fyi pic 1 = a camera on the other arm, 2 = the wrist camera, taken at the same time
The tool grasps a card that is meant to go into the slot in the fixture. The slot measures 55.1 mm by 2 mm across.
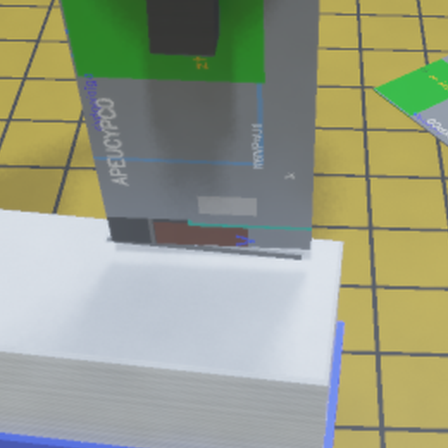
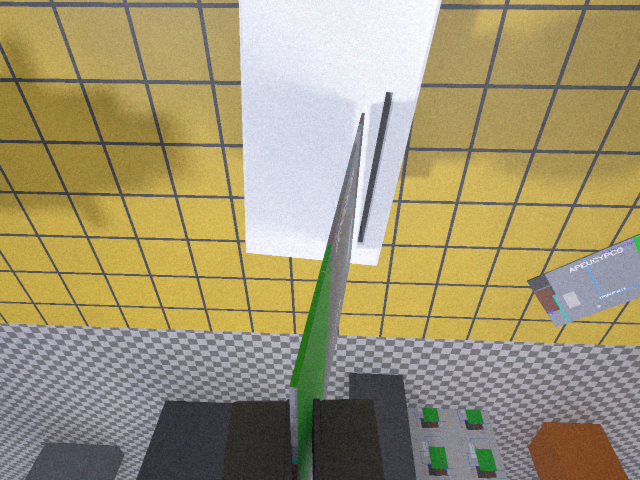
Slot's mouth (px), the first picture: (203,247)
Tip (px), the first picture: (211,244)
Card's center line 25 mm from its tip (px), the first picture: (205,183)
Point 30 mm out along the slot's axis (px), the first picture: (198,164)
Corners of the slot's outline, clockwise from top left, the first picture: (108,235), (300,253), (299,258), (107,240)
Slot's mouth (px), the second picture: (372,177)
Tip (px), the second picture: (355,195)
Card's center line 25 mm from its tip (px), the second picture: (345,243)
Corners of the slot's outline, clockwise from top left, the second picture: (386,93), (393,94), (362,242), (357,242)
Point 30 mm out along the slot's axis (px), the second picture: (379,233)
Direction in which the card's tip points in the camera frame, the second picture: [0.17, -0.60, 0.78]
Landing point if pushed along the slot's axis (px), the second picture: (355,185)
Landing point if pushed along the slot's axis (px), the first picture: (212,261)
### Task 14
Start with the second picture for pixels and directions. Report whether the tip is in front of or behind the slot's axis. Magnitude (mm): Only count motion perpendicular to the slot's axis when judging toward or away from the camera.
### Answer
2.1 mm behind
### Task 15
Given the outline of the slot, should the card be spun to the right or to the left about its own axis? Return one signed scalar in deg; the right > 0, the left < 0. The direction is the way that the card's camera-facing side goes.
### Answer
4
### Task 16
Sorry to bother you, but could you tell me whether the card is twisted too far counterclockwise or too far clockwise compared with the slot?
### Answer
Counterclockwise
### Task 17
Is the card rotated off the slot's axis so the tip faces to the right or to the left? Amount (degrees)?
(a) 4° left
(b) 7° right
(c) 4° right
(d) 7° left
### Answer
b
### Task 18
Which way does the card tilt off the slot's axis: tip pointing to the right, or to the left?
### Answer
Right
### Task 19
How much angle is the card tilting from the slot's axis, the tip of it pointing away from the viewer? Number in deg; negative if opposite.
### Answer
2
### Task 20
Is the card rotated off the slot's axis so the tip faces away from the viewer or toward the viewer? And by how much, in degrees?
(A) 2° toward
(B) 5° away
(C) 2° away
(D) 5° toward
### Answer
C
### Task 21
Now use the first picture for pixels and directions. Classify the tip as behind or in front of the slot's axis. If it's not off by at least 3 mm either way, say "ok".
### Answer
In front
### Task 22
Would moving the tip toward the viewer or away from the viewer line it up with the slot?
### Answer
Away
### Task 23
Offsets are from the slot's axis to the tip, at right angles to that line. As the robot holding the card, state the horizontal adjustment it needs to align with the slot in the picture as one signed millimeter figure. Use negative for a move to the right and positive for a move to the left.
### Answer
+2.2 mm
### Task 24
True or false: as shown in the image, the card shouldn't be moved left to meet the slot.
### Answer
False
